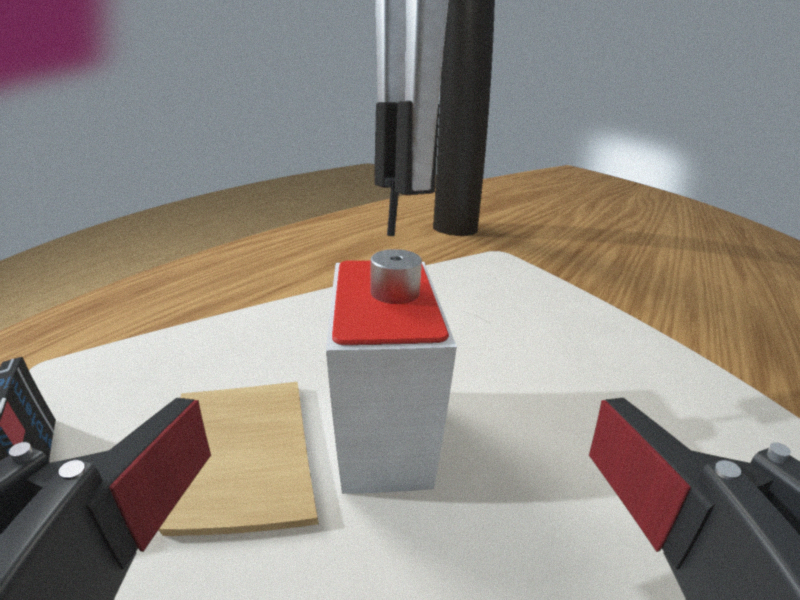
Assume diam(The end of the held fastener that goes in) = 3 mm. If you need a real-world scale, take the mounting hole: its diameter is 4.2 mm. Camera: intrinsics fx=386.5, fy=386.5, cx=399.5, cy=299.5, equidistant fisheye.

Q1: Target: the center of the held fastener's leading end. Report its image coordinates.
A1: (390, 235)

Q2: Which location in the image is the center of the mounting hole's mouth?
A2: (396, 258)

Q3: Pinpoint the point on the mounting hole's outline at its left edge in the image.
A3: (390, 257)

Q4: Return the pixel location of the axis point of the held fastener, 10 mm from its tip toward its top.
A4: (393, 207)

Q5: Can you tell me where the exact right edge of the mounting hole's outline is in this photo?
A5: (402, 258)

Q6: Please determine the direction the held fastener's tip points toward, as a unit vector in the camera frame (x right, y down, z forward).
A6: [-0.09, 0.88, 0.47]

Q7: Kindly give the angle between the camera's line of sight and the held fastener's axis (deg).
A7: 71

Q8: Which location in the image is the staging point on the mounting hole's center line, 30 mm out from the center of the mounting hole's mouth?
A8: (399, 171)

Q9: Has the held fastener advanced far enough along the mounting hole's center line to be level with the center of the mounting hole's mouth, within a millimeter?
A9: no

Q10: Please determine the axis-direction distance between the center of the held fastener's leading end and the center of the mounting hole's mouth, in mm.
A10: 6.6

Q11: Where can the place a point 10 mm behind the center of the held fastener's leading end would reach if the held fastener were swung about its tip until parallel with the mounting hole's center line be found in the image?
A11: (391, 207)

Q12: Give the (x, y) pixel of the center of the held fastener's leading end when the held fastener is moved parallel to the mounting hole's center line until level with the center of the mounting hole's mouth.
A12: (390, 252)

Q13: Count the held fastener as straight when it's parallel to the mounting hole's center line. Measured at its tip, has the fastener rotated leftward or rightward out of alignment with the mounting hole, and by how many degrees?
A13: Leftward, 3°

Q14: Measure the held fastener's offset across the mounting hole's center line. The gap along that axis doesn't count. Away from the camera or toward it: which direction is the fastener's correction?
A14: Toward the camera.

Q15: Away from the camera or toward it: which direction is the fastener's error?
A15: Away from the camera.

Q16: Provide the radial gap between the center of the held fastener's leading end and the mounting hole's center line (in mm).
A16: 5.1
